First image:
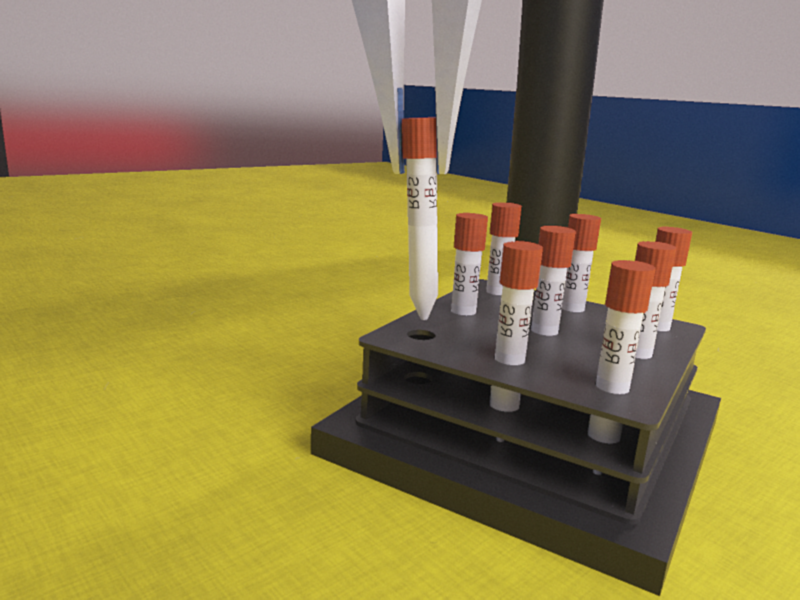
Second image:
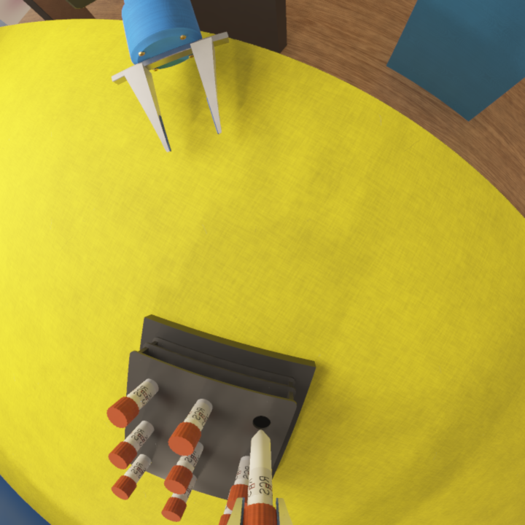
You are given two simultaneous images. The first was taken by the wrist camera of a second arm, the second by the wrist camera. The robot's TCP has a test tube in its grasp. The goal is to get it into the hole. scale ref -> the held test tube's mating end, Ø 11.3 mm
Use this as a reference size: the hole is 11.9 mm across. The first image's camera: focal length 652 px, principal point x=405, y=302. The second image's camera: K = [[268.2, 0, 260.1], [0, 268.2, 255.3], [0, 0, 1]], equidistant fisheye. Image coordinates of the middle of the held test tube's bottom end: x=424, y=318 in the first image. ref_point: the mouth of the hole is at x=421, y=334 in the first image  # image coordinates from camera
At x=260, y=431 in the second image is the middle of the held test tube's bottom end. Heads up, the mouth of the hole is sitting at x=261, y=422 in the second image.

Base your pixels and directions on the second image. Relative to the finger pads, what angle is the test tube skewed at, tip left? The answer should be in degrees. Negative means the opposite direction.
0

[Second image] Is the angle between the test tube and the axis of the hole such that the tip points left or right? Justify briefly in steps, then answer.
Tip at x=260, y=431
50 mm back along its center line: x=260, y=488
If it were straight, that would be at x=251, y=487
The difference has a component of 9.3 px right
At about 2.1 px/mm, that's 9.3 / 2.1 = 4.4 mm
Its tail end leans asin(4.4 / 50) = 5° that way, so its tip points left
=> Left
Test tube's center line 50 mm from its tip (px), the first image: x=421, y=196
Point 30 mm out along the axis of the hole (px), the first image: x=426, y=264
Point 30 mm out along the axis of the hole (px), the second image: x=256, y=451
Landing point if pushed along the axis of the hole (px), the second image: x=261, y=426
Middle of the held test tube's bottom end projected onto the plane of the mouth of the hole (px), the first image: x=423, y=332
